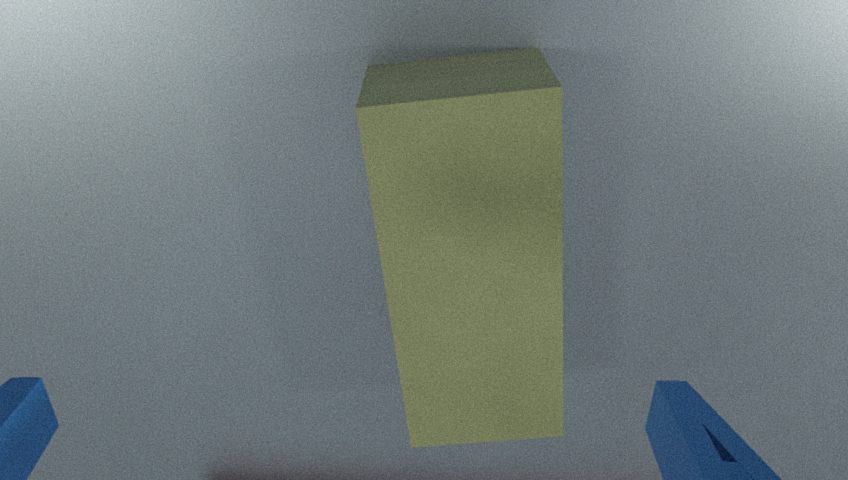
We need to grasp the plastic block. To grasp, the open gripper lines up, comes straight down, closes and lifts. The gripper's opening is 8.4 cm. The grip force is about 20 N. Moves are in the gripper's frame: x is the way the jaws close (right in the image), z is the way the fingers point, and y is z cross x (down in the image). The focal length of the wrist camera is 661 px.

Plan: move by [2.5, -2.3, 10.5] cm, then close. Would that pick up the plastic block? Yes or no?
No
